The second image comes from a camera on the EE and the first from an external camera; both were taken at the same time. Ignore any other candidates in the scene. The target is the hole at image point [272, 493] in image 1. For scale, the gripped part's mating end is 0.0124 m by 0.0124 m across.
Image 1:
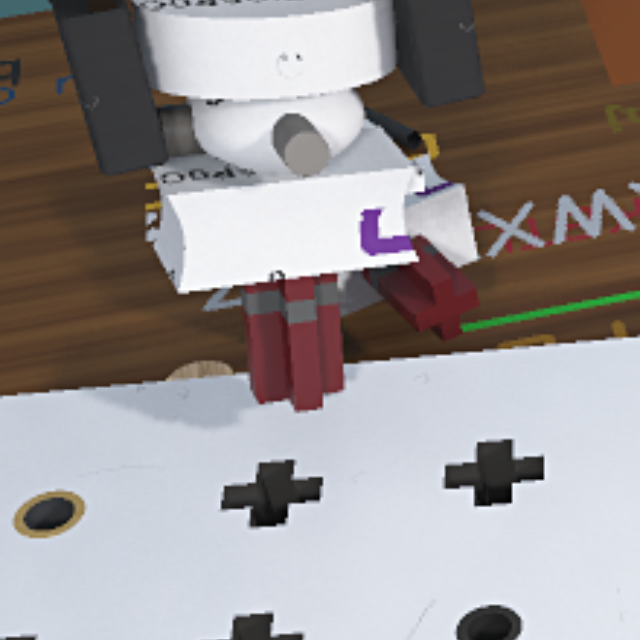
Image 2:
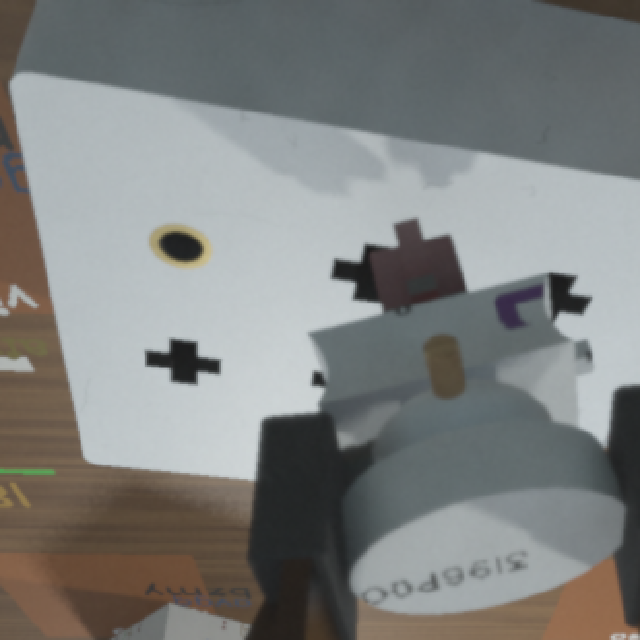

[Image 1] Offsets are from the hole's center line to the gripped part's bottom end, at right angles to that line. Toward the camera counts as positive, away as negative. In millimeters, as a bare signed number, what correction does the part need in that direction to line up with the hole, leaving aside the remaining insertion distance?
11.8

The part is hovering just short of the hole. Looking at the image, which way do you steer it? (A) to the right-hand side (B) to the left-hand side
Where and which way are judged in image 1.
B

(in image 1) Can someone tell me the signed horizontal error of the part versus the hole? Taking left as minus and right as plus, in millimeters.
+7.4 mm

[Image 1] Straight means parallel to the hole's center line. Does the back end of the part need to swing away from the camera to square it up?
No

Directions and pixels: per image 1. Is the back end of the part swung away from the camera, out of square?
Yes

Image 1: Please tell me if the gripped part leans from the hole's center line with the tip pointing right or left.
Left

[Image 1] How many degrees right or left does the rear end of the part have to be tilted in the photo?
10° left.

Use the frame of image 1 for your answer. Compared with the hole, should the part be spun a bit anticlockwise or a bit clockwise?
clockwise
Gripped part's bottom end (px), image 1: [298, 392]
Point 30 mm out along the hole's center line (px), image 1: [217, 317]
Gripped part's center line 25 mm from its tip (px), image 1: [284, 225]
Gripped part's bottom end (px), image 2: [412, 252]
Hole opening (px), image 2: [373, 274]
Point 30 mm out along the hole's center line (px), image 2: [368, 426]
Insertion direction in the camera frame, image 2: [-0.01, -0.87, 0.49]
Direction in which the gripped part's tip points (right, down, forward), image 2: [-0.18, -0.77, 0.61]
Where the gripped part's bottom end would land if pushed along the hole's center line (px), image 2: [412, 219]
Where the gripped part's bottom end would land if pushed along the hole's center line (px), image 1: [308, 429]

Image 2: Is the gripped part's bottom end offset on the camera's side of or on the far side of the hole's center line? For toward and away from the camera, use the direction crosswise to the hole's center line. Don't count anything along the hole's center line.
Camera's side

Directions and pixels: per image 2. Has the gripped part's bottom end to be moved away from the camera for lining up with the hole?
Yes

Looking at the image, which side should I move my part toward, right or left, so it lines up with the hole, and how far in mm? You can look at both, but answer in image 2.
Left, 6.1 mm

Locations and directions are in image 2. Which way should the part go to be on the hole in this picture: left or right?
left
